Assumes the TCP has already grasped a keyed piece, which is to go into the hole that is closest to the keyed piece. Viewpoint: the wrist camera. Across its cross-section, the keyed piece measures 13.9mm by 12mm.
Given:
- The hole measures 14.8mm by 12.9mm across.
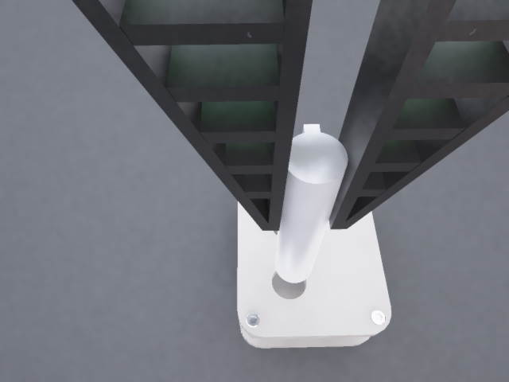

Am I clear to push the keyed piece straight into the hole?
Yes. It's lined up and straight, so guide it straight in.

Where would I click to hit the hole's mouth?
(289, 281)

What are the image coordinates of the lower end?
(293, 264)

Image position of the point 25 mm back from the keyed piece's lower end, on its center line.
(300, 233)

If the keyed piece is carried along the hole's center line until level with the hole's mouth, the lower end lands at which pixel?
(289, 281)

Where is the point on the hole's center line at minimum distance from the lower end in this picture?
(293, 264)

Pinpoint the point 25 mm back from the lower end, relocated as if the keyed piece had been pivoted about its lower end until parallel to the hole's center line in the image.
(302, 233)

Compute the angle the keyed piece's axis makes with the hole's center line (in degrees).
1.3°
